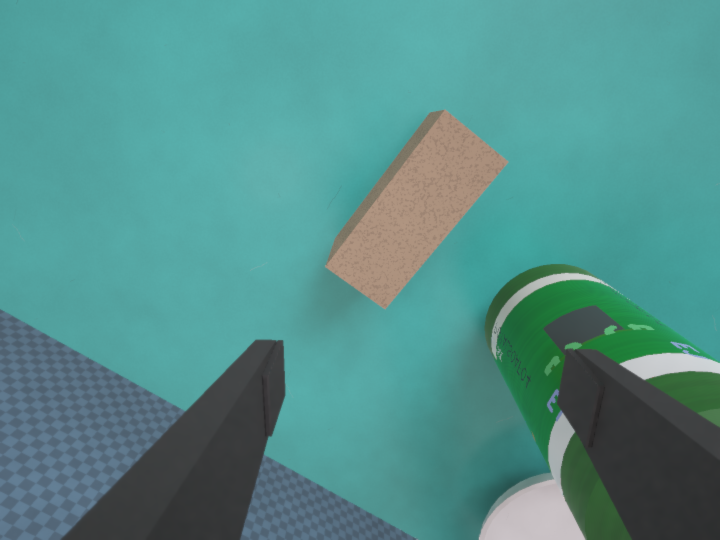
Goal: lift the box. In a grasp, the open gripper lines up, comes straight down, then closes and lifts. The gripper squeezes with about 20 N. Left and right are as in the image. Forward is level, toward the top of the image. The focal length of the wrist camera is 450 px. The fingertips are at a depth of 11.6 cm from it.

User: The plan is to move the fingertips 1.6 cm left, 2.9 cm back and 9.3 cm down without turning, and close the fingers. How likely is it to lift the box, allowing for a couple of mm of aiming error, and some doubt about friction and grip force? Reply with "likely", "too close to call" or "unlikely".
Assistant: unlikely

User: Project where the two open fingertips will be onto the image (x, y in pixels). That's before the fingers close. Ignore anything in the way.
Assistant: (290, 319) and (440, 323)
